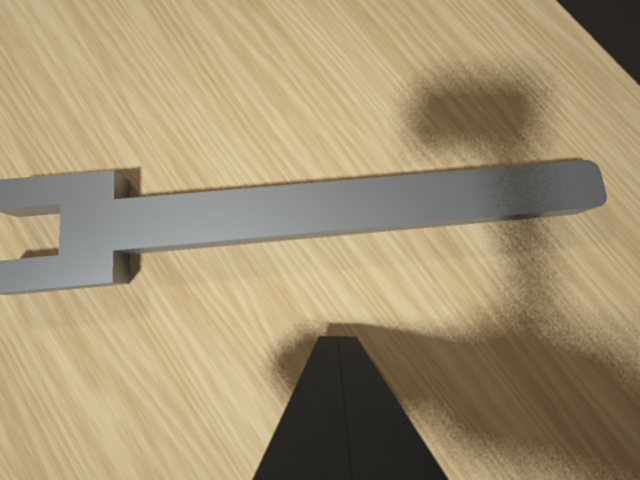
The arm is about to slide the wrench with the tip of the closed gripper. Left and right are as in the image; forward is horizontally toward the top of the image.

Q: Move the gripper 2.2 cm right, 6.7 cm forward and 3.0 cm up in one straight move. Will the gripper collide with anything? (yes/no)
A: no

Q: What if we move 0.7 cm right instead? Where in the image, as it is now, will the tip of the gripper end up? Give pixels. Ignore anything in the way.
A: (353, 349)

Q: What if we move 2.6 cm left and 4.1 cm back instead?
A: (269, 462)
